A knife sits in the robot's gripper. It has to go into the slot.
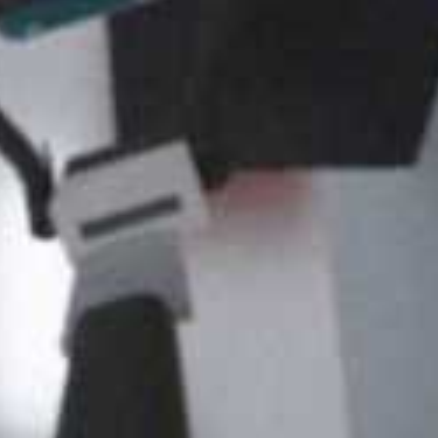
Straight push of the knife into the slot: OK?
Yes. It's lined up and straight, so guide it straight in.
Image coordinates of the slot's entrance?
(130, 217)
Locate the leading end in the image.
(128, 238)
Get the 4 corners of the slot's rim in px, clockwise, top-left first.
(77, 224), (178, 193), (183, 211), (82, 242)
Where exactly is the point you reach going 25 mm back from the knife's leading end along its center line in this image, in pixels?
(127, 271)
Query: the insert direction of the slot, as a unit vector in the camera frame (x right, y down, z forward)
[0.00, -0.18, 0.98]
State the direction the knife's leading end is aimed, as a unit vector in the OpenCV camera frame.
[0.00, -0.18, 0.98]
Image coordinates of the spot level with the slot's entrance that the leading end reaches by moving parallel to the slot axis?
(128, 220)
